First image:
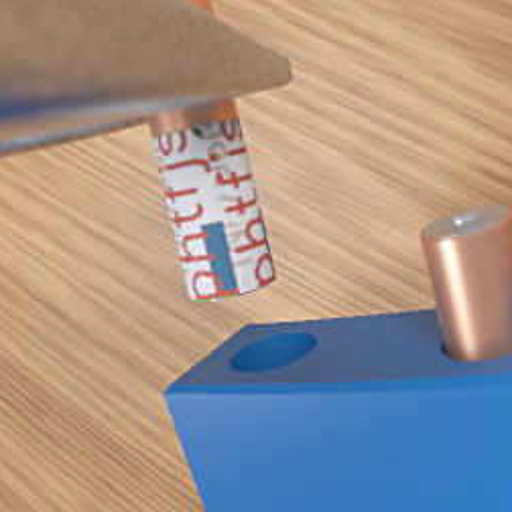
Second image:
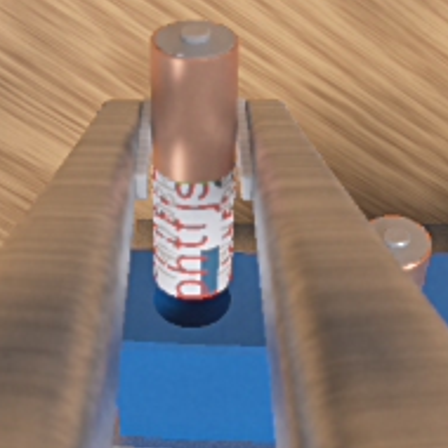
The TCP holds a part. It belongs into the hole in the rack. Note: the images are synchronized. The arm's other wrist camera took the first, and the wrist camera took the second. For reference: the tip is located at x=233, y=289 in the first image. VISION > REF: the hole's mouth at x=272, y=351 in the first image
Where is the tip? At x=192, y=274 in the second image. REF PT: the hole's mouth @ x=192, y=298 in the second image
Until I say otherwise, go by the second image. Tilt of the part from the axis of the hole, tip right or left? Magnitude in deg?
0 degrees

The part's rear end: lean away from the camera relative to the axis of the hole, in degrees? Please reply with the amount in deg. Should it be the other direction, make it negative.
6

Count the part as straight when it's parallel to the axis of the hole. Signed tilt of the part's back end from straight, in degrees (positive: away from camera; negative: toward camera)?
+6°

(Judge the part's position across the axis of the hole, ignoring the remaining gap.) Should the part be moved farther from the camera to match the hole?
Yes
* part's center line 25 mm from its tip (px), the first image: x=197, y=138
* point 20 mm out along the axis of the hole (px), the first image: x=240, y=244
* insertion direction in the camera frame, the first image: [0.29, 0.96, 0.07]
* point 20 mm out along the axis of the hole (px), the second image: x=192, y=230
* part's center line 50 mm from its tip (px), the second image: x=194, y=37
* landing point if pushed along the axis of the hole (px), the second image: x=192, y=321
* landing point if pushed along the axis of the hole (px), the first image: x=257, y=367
